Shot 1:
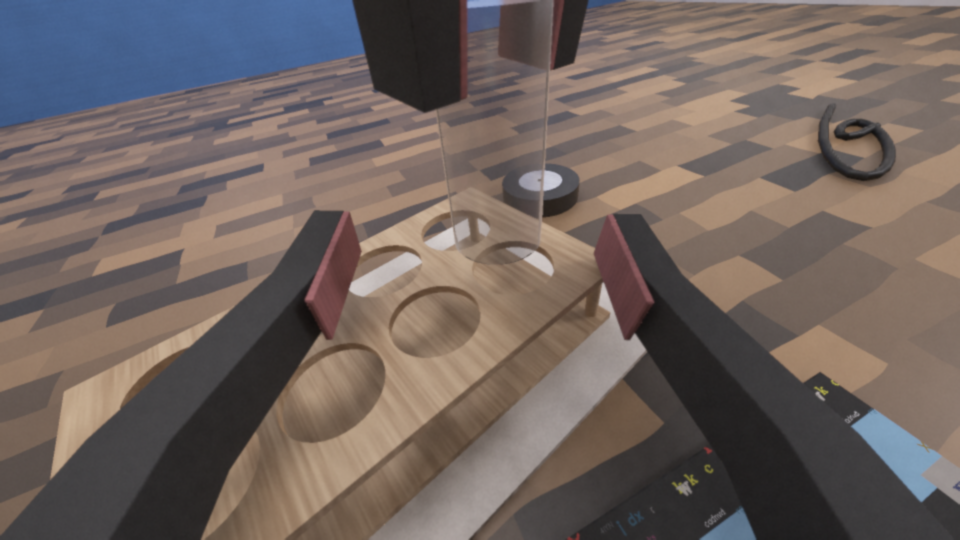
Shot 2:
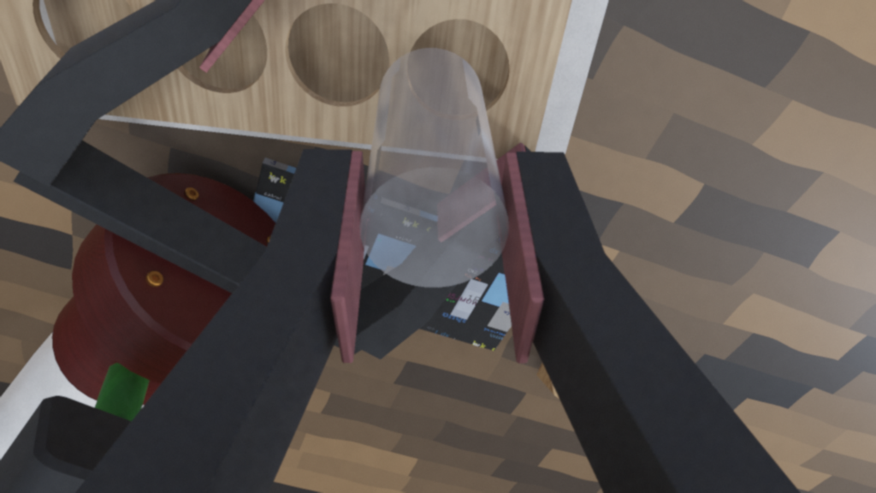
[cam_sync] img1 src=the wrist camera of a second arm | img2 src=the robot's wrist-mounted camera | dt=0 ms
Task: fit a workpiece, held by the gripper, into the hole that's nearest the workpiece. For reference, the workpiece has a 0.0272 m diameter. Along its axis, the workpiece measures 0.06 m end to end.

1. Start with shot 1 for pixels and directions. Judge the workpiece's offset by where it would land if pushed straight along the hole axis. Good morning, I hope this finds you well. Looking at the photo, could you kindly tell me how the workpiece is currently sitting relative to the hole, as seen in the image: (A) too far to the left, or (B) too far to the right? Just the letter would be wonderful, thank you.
A

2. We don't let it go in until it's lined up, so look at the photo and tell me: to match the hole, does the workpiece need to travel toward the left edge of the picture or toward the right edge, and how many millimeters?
Toward the right edge, 4.4 mm

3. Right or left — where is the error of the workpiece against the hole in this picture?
Left

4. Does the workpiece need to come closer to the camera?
No.

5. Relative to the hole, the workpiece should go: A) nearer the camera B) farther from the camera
B

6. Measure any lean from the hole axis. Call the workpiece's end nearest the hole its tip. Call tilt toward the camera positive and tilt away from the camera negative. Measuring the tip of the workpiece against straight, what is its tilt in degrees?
+2°

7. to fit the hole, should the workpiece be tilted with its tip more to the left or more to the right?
right

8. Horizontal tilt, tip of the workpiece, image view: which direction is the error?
Left

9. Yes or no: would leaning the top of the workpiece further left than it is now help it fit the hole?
yes
